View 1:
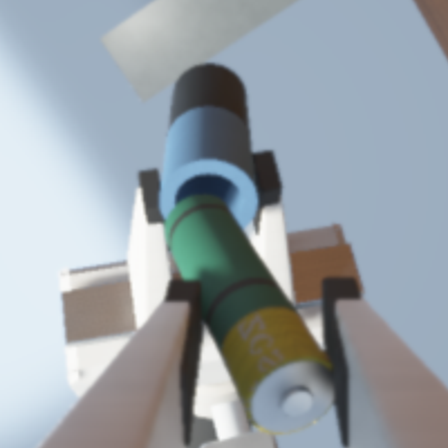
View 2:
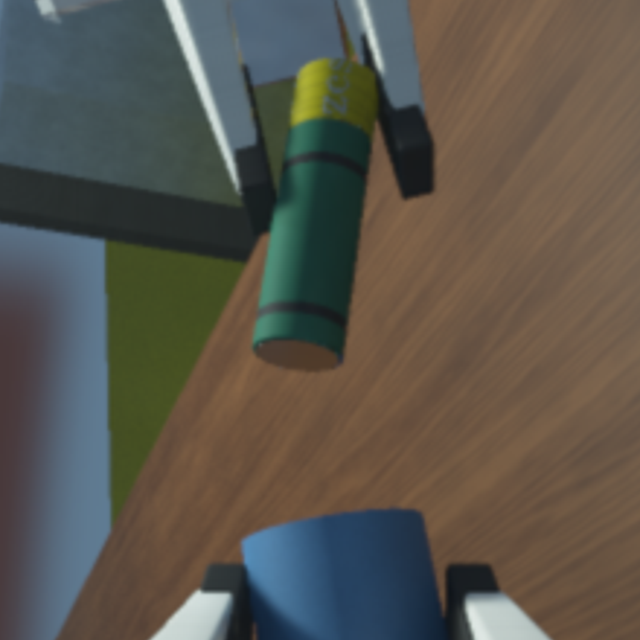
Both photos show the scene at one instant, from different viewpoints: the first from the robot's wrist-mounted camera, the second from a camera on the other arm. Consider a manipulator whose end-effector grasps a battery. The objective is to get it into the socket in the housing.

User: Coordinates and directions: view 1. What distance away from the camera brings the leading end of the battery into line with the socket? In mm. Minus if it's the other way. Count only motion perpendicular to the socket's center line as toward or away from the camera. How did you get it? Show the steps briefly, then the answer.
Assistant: View 1: leading end at (198, 225), socket at (208, 202)
View 2: leading end at (297, 356), socket at (332, 530)
Let g be the gap along the axis, d the offset away from view 1's camera, and s the offset to the right in view 1
s ≈ -2.2 mm
In view 1 it looks 4.6 mm out along the axis: 0.54 g + 0.84 d + 0.01 s = 4.6
In view 2 it looks 27.0 mm out along the axis: 0.99 g + 0.15 d + 0.02 s = 27.0
Solving: g = 29.3 mm, d = -13.4 mm
Answer: +13.4
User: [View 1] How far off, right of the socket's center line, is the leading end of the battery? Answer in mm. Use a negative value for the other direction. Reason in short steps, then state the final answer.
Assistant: Leading end at (198, 225), socket at (208, 202)
Gap along the axis ≈ 29.5 mm
Pushed straight in, it lands at (200, 154)
Its miss has a component of 9.1 px left
Scale that way ≈ 4.16 px/mm
Offset = 9.1 / 4.16 = 2.2 mm
Answer: -2.2
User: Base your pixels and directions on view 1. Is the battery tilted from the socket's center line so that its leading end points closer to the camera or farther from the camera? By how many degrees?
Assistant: 4° farther
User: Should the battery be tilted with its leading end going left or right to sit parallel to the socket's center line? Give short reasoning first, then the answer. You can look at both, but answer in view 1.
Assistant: Leading end at (198, 225)
50 mm back along its center line: (294, 397)
If it were straight, that would be at (191, 424)
The difference has a component of 102.1 px right
At about 7.08 px/mm, that's 102.1 / 7.08 = 14.4 mm
Its tail end leans asin(14.4 / 50) = 17° that way, so its leading end points left
Answer: Right
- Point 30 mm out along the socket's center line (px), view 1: (207, 279)
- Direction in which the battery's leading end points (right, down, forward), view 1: [-0.25, -0.43, 0.87]
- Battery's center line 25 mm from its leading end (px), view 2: (318, 213)
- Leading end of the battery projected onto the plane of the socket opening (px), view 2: (329, 545)
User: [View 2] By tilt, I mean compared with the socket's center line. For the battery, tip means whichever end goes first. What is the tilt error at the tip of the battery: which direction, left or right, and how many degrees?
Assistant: Left, 17°
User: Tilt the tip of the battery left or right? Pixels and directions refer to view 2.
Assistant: Right
